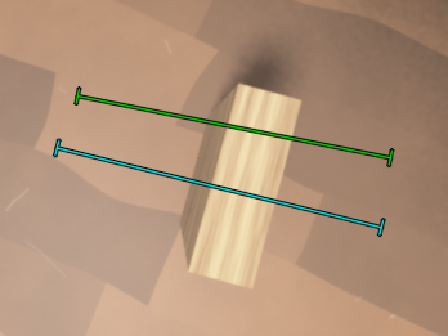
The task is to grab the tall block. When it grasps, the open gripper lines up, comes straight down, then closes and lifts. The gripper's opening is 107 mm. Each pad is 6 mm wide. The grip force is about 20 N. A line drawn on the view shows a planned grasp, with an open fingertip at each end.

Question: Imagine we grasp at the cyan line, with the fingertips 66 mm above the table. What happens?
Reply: It's held firmly, and lifts cleanly.
